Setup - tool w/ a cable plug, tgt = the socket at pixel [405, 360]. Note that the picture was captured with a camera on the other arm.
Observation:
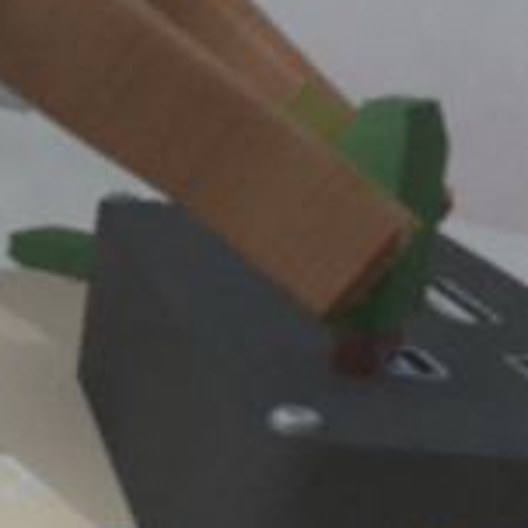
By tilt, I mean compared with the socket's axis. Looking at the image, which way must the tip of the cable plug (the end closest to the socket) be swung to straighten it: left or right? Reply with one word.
left
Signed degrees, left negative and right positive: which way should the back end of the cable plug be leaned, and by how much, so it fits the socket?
+2°
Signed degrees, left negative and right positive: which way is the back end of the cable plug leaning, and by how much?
-2°
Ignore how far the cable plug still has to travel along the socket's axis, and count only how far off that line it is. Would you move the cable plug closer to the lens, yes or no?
No
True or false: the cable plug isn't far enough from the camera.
True
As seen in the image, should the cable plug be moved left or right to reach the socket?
Right
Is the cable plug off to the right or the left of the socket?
It's off to the left.
